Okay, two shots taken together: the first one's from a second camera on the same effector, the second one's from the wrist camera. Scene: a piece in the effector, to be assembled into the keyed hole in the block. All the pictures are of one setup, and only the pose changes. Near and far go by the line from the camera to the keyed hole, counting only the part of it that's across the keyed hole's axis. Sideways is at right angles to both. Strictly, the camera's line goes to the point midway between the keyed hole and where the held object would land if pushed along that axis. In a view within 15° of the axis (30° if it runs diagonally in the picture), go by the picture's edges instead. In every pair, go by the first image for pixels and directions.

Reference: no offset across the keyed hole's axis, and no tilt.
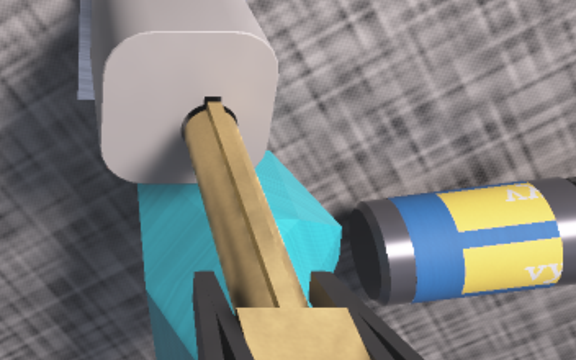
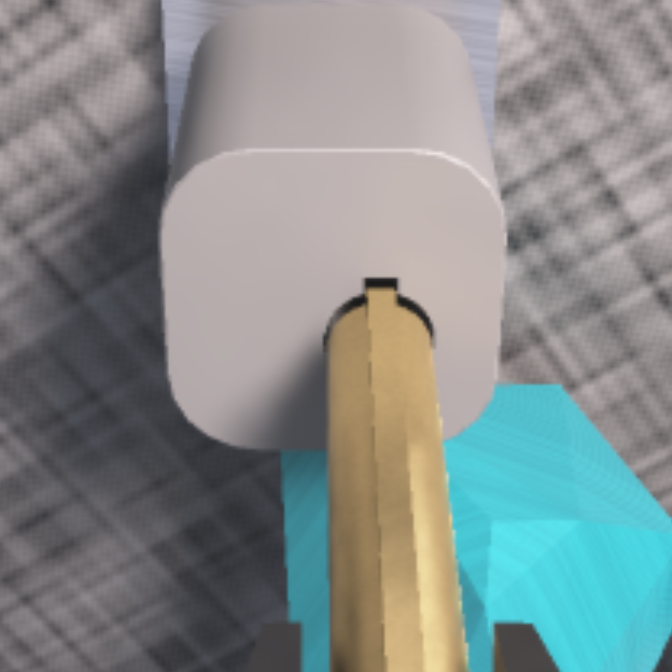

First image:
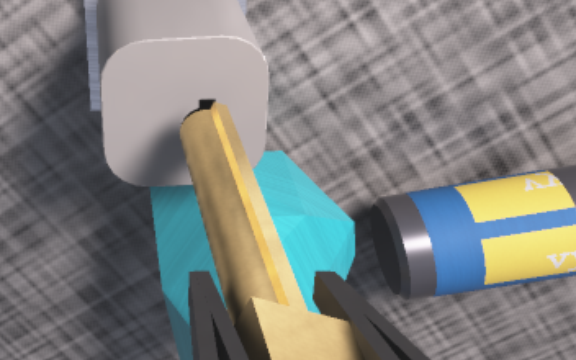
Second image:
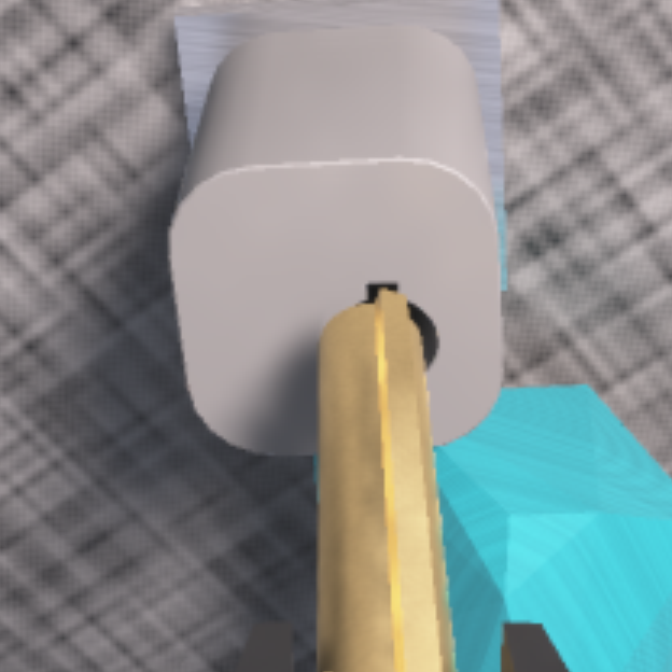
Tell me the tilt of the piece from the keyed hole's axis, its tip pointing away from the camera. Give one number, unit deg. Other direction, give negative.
-2

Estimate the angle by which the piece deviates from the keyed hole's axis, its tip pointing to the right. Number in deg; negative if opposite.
-2

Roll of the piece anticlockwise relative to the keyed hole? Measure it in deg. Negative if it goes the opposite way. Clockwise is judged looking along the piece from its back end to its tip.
-23

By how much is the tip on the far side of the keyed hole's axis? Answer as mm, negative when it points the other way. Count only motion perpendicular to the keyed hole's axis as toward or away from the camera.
-4.6

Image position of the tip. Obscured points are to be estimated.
[205, 130]
